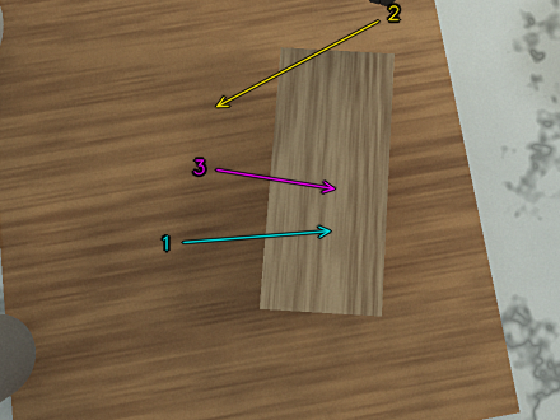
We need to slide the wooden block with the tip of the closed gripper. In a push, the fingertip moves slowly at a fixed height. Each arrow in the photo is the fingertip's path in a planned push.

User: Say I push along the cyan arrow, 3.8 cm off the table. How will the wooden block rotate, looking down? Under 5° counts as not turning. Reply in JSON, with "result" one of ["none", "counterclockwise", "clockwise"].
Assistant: {"result": "counterclockwise"}
